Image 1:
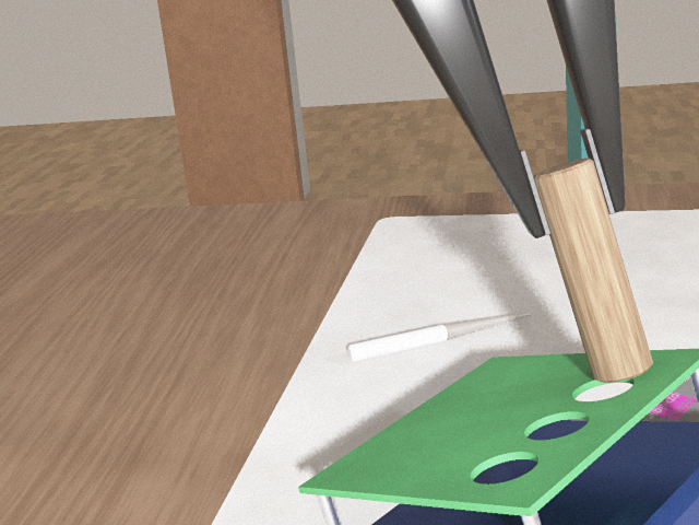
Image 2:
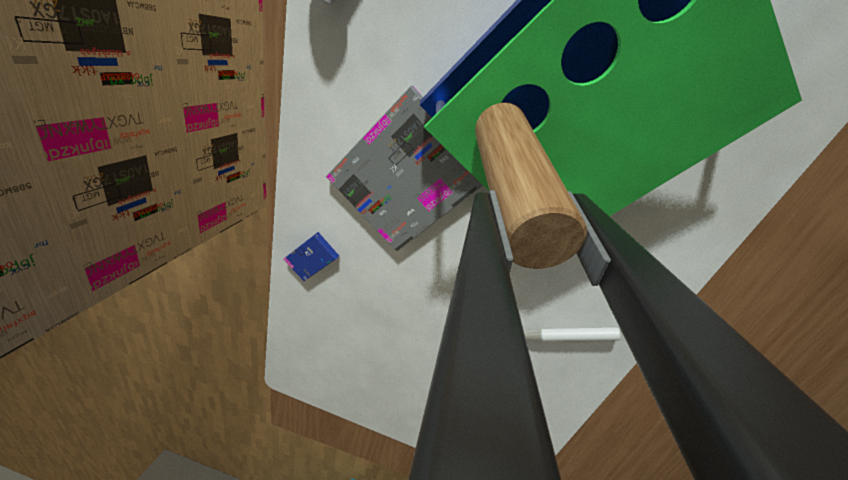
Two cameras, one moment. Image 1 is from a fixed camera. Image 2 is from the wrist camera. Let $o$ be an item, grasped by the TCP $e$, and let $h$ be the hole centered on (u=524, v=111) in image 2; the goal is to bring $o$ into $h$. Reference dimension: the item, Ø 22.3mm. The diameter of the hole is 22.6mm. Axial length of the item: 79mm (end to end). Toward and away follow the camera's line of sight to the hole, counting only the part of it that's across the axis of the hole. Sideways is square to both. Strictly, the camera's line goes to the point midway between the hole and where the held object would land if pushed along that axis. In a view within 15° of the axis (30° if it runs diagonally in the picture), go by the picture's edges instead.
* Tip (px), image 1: (623, 371)
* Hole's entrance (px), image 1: (602, 388)
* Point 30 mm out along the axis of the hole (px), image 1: (580, 310)
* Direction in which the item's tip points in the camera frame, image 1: [0.31, 0.94, 0.13]
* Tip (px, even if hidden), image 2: (499, 127)
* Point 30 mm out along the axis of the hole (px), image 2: (540, 138)
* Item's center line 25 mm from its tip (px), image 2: (509, 152)
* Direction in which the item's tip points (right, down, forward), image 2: [0.01, -0.65, 0.76]
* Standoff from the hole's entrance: 1 mm
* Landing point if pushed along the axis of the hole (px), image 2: (499, 126)
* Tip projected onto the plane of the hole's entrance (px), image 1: (624, 375)

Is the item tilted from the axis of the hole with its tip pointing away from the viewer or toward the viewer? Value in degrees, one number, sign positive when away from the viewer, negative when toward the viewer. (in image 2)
-1

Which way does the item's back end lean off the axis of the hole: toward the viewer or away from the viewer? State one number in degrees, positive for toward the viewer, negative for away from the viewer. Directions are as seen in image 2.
-1

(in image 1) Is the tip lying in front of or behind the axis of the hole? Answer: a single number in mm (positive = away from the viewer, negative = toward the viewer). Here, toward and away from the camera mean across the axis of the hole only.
8

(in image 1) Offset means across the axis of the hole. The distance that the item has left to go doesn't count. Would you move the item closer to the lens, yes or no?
Yes
